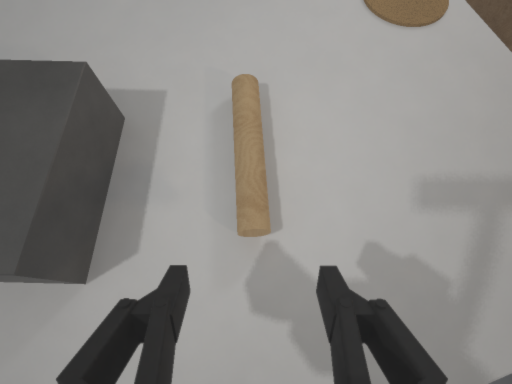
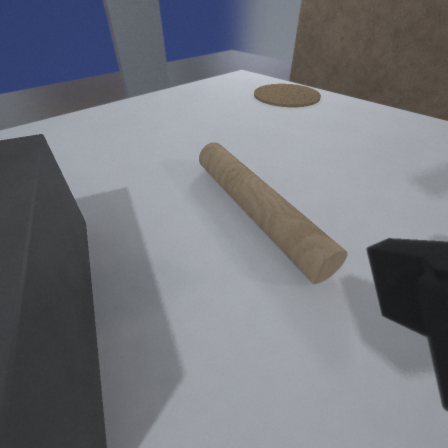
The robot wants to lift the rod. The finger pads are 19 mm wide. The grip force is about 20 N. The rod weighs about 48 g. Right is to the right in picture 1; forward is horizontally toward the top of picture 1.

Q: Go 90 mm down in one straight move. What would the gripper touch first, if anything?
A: The table
